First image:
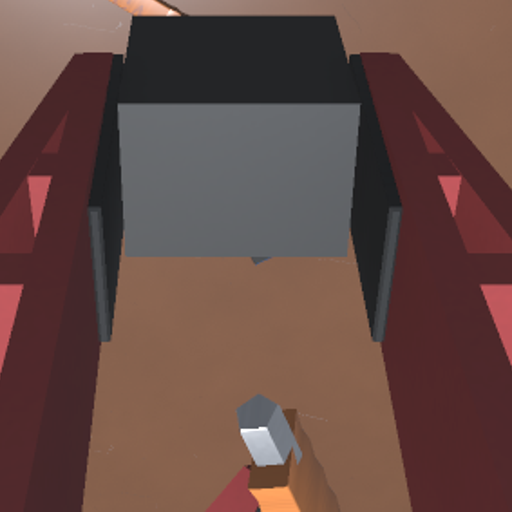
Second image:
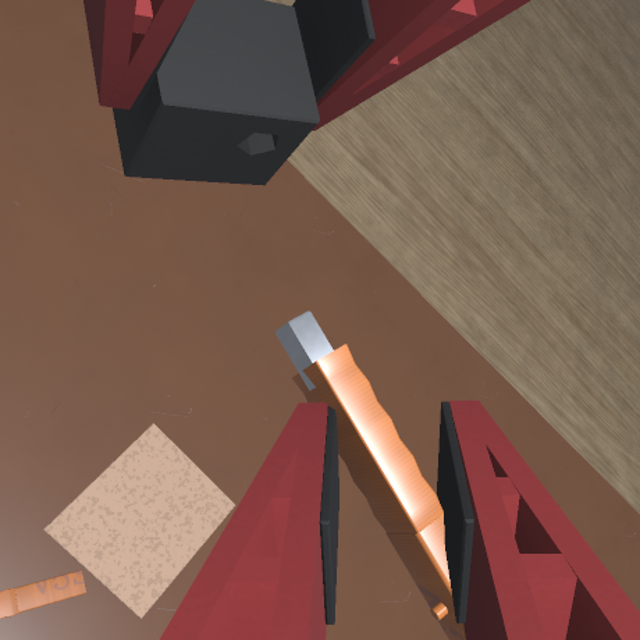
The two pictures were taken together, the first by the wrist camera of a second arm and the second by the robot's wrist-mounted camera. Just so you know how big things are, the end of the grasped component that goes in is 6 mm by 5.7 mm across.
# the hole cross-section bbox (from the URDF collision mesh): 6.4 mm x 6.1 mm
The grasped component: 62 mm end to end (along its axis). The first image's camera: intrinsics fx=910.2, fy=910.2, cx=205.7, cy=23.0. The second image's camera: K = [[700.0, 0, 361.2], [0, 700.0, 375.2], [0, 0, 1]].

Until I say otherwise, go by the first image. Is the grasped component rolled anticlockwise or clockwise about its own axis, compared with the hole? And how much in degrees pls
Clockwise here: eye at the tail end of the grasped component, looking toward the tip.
11° anticlockwise
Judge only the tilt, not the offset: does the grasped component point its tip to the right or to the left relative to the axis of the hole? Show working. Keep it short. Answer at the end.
Tip at (255, 412)
10 mm back along its center line: (280, 464)
If it were straight, that would be at (254, 465)
The difference has a component of 26.8 px to the right
At about 7.55 px/mm, that's 26.8 / 7.55 = 3.5 mm
Its tail end leans asin(3.5 / 10) = 20° that way, so its tip points to the left
Answer: Left
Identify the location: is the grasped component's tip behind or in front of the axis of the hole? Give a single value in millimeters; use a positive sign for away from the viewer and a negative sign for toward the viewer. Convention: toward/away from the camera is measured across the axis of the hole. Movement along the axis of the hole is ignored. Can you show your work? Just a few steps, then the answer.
The first image: tip at (255, 412), hole at (278, 216)
The second image: tip at (293, 320), hole at (259, 143)
Let g be the gap along the axis, d the offset away from the first image's camera, and s the offset to the right in the first image
s ≈ -1.8 mm
In the first image it looks 24.8 mm out along the axis: 0.79 g - 0.62 d - 0.01 s = 24.8
In the second image it looks 24.2 mm out along the axis: 0.88 g + 0.44 d + 0.2 s = 24.2
Solving: g = 29.3 mm, d = -2.7 mm
Answer: -2.7
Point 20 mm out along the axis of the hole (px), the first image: (272, 343)
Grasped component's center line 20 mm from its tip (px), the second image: (365, 441)
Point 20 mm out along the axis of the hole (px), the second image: (285, 266)
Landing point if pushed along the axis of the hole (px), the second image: (253, 133)
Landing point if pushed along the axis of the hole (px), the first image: (262, 231)
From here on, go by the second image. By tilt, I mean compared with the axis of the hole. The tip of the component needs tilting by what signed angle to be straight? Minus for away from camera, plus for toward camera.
-9°
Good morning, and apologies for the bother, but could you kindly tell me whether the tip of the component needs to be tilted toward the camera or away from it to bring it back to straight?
Away
